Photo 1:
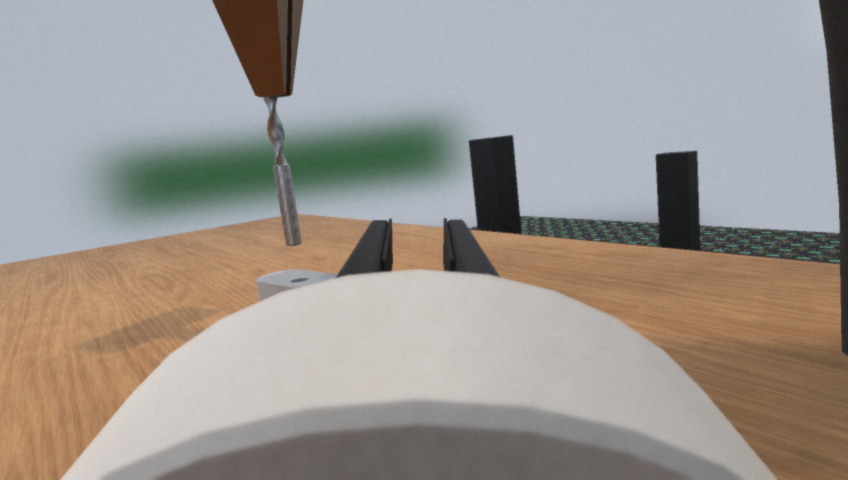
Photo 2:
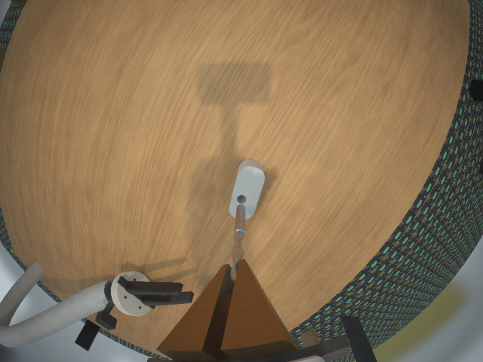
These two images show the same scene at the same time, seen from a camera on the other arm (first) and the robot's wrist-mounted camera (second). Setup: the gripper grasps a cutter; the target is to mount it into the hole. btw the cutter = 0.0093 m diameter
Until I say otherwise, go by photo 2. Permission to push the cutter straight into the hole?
Yes. It's lined up and straight, so push it straight in.
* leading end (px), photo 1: (294, 245)
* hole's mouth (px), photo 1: (299, 279)
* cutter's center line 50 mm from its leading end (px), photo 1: (280, 159)
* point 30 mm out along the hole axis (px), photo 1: (291, 230)
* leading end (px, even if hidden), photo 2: (241, 208)
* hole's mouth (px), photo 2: (241, 199)
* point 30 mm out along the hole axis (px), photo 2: (240, 212)
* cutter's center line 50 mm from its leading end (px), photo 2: (239, 236)
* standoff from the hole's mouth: 21.1 mm
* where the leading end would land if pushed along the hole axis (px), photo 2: (241, 199)
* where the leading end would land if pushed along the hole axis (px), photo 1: (299, 279)
